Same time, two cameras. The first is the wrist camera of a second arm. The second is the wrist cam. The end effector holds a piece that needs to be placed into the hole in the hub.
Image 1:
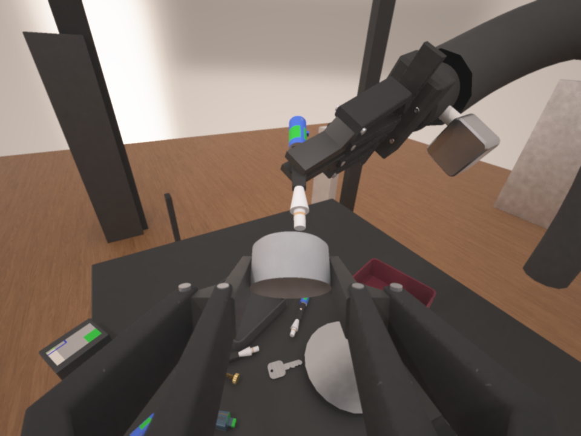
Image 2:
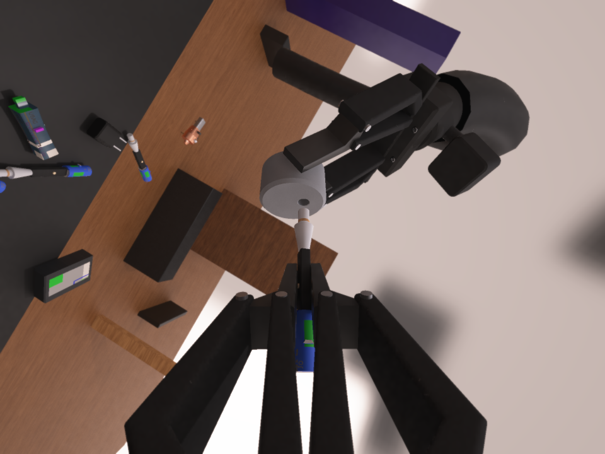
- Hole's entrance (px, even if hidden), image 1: x=293, y=241
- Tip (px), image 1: x=299, y=228
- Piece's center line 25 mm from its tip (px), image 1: x=299, y=192
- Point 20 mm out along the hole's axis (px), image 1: x=293, y=210
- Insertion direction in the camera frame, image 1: [0.00, 0.87, -0.49]
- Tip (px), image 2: x=303, y=210
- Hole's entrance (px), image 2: x=303, y=202
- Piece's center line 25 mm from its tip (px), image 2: x=303, y=247
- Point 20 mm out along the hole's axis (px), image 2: x=303, y=229
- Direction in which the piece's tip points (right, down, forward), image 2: [0.00, -0.86, 0.51]
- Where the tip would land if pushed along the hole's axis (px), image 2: x=303, y=199
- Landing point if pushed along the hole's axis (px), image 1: x=300, y=242
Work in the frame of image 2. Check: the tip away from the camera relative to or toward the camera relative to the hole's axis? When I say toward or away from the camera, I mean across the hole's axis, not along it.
Toward
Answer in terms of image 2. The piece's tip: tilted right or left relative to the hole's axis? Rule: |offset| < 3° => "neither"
neither
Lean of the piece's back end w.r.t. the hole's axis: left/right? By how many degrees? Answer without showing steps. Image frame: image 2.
0°
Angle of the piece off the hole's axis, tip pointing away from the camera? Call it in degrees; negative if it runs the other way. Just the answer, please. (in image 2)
0
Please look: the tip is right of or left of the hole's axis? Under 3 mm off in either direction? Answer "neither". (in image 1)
Right
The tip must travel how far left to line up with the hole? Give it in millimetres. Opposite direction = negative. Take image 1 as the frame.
3.6
